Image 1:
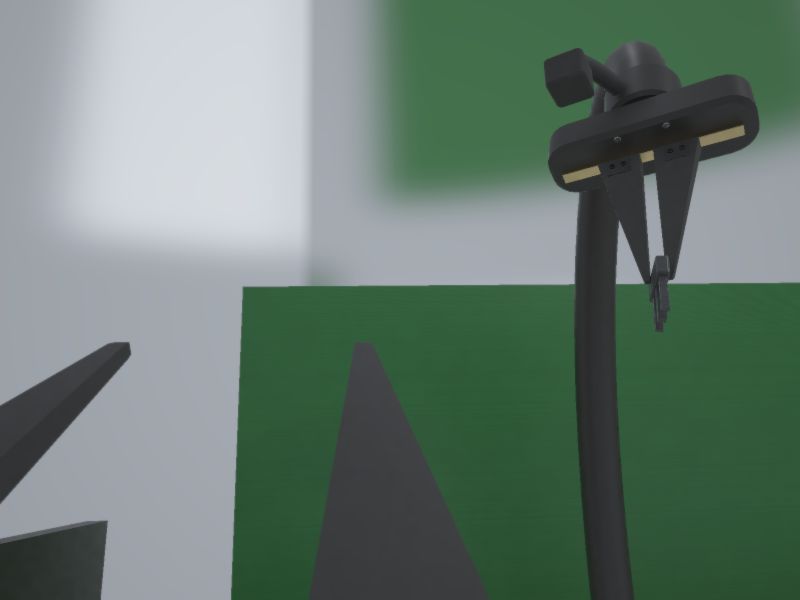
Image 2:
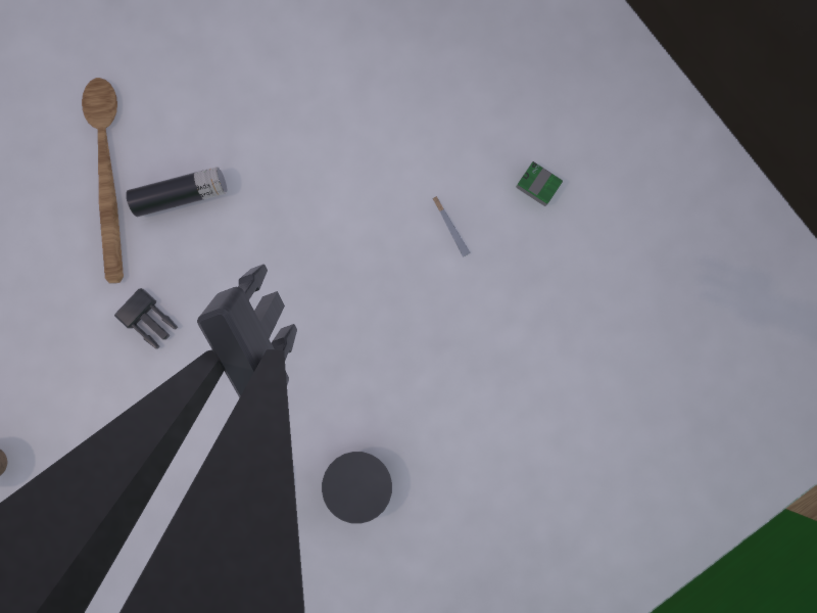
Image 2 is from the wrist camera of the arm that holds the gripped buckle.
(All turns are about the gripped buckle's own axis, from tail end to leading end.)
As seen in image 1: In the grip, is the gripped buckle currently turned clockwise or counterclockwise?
Clockwise
